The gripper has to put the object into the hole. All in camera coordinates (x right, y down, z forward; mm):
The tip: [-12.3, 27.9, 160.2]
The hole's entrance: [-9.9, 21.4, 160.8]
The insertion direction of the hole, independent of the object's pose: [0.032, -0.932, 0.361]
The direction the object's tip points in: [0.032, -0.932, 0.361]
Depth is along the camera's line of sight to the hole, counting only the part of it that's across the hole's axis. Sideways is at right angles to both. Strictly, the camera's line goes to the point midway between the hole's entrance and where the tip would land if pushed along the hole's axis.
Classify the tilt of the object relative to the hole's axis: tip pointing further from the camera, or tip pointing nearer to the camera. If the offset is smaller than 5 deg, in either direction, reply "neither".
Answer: neither
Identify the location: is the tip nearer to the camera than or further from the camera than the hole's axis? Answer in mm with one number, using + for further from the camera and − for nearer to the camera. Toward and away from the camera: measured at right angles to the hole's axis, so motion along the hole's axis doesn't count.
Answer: +1.9
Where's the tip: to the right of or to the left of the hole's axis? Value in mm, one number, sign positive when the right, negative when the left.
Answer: -2.1
